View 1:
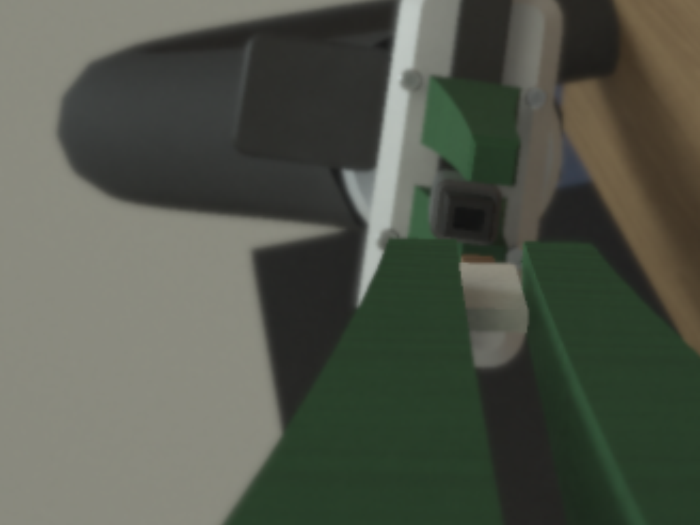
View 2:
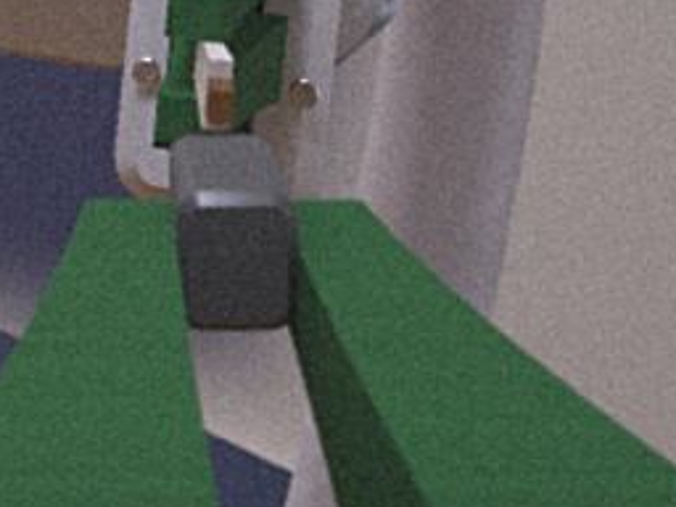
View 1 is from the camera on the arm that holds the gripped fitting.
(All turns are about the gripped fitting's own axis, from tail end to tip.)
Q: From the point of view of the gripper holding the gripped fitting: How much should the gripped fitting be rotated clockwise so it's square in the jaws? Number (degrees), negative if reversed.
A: 0
